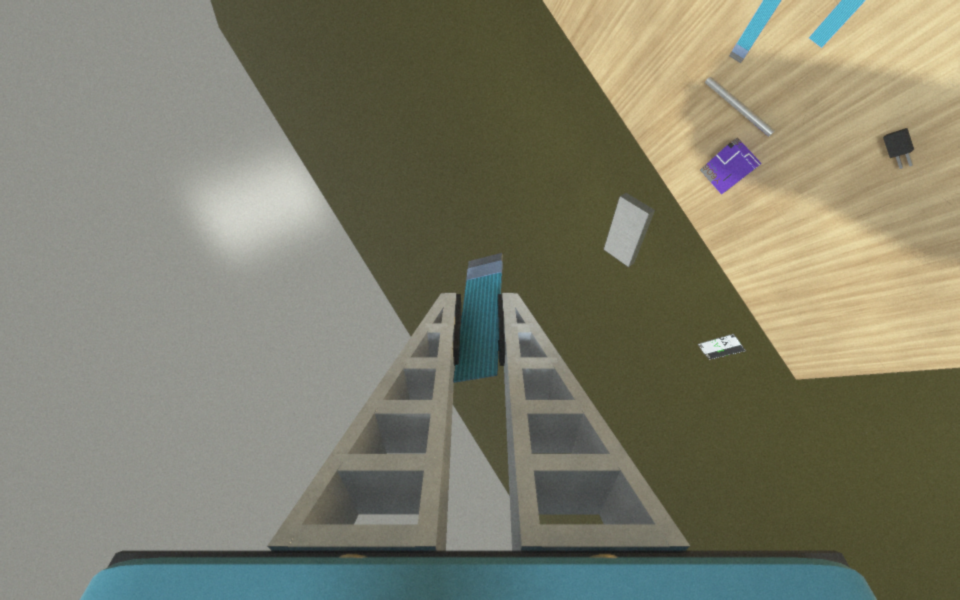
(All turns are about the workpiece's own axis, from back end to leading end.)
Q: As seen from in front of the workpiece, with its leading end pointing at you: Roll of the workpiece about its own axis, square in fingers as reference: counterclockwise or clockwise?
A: Clockwise
